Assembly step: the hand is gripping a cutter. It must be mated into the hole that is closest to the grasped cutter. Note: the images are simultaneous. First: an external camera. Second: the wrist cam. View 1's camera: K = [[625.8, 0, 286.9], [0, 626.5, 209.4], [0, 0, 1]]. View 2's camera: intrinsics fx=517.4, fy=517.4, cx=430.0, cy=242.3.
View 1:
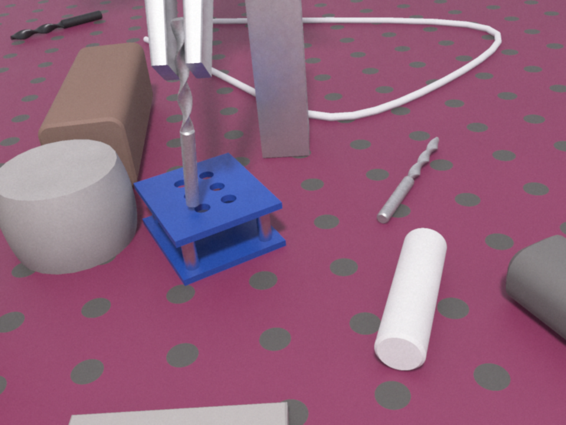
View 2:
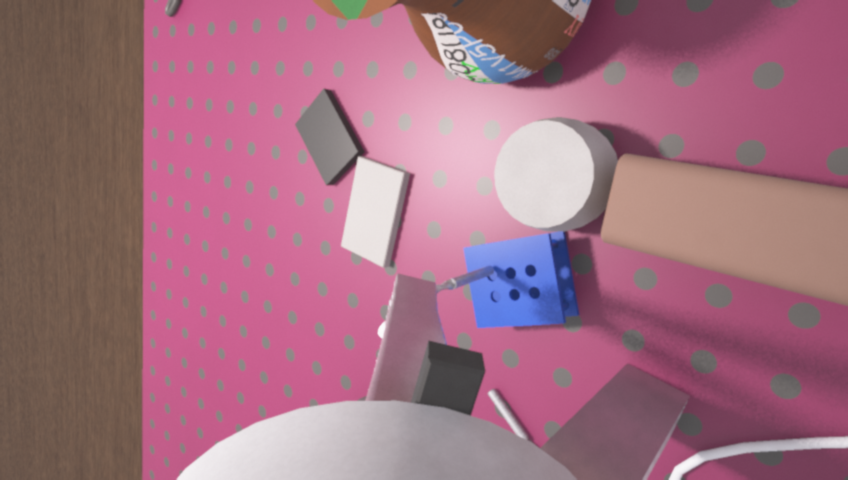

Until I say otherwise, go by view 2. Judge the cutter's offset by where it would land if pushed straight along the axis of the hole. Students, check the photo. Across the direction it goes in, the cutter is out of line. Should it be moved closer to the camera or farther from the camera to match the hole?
Farther
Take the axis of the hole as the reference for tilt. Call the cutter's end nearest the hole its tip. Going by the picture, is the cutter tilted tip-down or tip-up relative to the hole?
tip-up
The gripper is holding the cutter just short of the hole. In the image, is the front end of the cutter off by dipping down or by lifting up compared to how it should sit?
up
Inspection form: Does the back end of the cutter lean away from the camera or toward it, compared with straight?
The back end leans 6° away from the camera.
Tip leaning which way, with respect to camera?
Toward the camera.
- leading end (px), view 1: [192, 204]
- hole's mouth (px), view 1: [202, 208]
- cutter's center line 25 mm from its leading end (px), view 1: [188, 142]
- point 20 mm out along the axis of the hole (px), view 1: [193, 158]
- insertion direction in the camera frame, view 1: [0.08, 0.83, 0.56]
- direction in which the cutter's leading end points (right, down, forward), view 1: [-0.03, 0.80, 0.60]
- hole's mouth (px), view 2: [491, 275]
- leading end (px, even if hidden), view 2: [490, 269]
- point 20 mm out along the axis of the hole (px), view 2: [469, 281]
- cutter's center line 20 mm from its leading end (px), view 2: [464, 279]
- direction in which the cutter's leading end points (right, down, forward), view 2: [0.65, -0.17, 0.74]
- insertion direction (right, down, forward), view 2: [0.59, -0.09, 0.80]
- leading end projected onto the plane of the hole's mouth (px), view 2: [492, 269]
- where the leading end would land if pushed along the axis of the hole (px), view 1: [193, 209]
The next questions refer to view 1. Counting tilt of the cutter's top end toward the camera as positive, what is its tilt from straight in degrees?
4°
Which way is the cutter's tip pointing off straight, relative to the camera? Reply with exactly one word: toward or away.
away
